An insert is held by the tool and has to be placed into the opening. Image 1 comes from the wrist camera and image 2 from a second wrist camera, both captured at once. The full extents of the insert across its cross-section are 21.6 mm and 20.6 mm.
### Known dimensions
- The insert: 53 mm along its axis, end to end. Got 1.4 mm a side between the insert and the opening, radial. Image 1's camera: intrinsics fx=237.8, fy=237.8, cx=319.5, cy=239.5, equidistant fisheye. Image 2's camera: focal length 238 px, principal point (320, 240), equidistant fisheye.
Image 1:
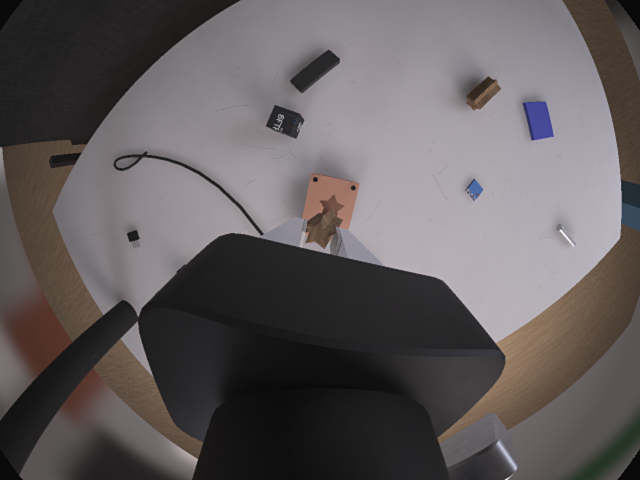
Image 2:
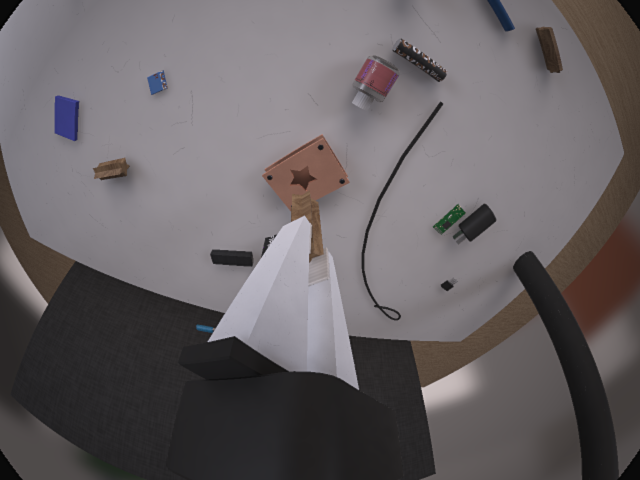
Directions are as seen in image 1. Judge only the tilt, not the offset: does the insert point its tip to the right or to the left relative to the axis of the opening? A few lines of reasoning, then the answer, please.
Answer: Tip at (330, 220)
50 mm back along its center line: (318, 232)
If it were straight, that would be at (328, 237)
The difference has a component of 10.4 px to the left
At about 1.53 px/mm, that's 10.4 / 1.53 = 6.8 mm
Its back end leans asin(6.8 / 50) = 8° that way, so its tip points to the right
So: right

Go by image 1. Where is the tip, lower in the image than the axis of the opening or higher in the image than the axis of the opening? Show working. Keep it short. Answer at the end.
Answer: Tip at (330, 220), opening at (331, 207)
Gap along the axis ≈ 43.0 mm
Pushed straight in, it lands at (330, 210)
Its miss has a component of 3.3 px toward the bottom of the picture
Scale that way ≈ 0.95 px/mm
Offset = 3.3 / 0.95 = 3.5 mm
So: lower

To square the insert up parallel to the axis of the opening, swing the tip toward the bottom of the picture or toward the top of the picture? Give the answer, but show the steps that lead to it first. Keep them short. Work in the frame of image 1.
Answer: Tip at (330, 220)
50 mm back along its center line: (318, 232)
If it were straight, that would be at (328, 237)
The difference has a component of 4.5 px toward the top of the picture
At about 1.47 px/mm, that's 4.5 / 1.47 = 3.1 mm
Its back end leans asin(3.1 / 50) = 4° that way, so its tip points toward the bottom of the picture
So: up
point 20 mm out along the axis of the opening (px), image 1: (330, 210)
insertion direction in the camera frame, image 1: [0.06, -0.31, 0.95]
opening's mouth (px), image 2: (302, 178)
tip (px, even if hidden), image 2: (303, 200)
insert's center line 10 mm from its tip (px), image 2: (303, 209)
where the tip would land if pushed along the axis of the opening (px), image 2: (305, 176)
